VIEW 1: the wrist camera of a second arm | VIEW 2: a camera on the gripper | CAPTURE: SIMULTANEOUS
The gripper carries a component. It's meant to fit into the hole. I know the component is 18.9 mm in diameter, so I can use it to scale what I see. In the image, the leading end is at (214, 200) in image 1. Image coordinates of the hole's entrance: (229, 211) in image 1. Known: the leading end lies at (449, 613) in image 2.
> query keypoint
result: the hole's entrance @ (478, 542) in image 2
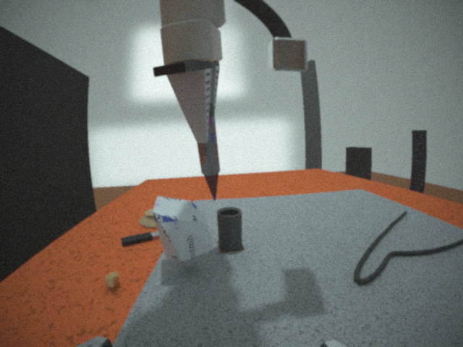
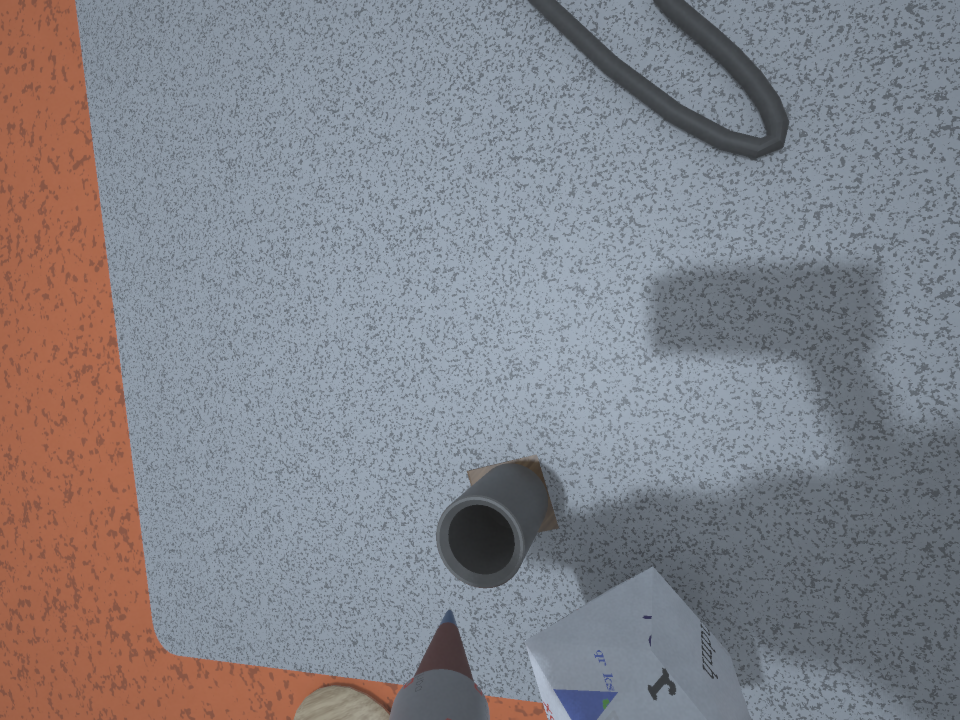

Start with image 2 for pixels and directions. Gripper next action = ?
Tilt the component's back end 18° left, pivoting on its leading end. Shift the component 5 mm right and 16 mm up in the image. Then slide it straight in.
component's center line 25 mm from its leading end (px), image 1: (212, 180)
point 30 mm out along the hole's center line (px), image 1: (228, 183)
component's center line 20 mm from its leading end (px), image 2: (445, 662)
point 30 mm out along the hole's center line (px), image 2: (439, 592)
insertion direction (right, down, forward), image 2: [0.29, -0.01, 0.96]
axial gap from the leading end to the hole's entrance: 10 mm
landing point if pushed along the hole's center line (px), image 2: (462, 594)
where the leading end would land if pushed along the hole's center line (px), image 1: (215, 209)
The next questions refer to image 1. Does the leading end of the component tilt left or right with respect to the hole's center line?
right
